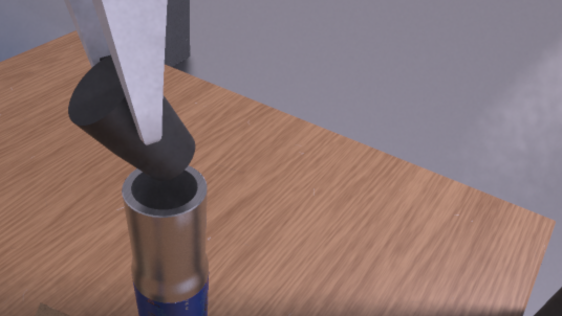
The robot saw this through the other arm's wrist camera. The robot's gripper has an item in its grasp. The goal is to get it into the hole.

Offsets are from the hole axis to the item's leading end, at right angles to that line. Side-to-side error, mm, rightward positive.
2.9 mm
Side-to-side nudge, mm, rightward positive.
-2.9 mm
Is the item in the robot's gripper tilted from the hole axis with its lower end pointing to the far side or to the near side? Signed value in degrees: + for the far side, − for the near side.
11
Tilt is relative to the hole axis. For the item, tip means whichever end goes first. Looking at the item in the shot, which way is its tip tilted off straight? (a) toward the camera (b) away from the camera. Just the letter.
b
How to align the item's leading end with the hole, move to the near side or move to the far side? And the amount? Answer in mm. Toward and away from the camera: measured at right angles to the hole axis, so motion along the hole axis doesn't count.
Near side, 1.9 mm
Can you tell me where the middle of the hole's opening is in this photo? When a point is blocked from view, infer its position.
[164, 186]
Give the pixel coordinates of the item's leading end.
[170, 156]
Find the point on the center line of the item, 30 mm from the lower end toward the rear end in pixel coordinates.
[115, 102]
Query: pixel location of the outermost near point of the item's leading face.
[175, 177]
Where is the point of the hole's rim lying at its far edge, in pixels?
[163, 165]
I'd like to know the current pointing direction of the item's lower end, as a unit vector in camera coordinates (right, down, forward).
[0.51, 0.41, 0.76]
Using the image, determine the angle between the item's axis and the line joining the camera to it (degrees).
50 degrees
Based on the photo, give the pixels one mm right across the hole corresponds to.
2.7
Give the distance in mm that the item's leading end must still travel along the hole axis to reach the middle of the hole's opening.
12.5 mm
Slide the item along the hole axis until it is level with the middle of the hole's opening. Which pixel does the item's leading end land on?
[172, 183]
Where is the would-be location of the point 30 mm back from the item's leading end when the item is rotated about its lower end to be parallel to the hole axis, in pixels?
[166, 76]
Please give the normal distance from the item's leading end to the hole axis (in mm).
3.5 mm
